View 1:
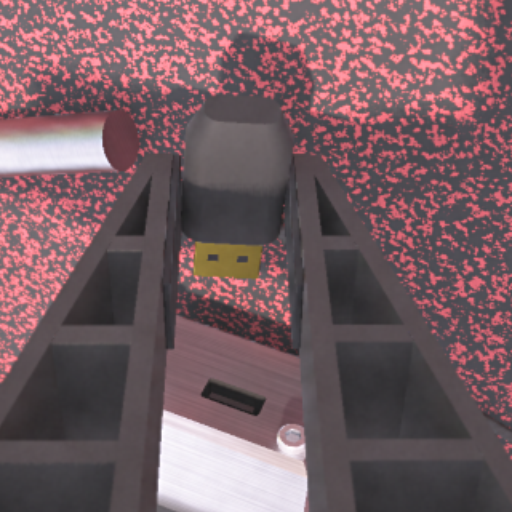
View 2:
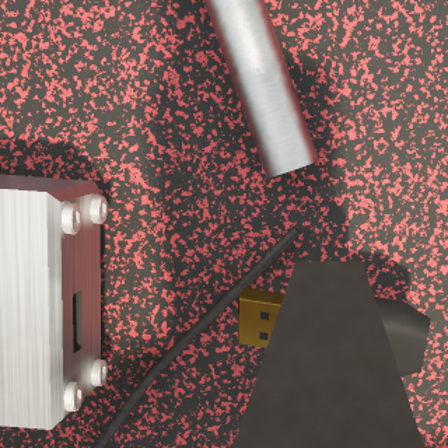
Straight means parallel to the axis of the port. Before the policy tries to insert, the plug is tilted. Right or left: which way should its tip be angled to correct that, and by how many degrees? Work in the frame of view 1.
Right, 2 degrees
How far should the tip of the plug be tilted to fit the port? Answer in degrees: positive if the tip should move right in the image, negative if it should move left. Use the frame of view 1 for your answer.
+2°
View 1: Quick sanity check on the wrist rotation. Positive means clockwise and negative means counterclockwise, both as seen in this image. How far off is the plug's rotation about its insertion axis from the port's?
-23°
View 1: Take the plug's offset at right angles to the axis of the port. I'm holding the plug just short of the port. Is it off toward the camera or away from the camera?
It's off away from the camera.
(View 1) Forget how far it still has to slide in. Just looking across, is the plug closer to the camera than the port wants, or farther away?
farther away
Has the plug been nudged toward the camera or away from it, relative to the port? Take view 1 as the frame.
Away from it
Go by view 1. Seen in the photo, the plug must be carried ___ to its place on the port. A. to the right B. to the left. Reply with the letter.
A
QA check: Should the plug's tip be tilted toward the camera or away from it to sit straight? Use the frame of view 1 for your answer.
The tip should be tilted 5° toward the camera.
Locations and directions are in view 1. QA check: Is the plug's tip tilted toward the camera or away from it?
The tip is tilted 5° away from the camera.
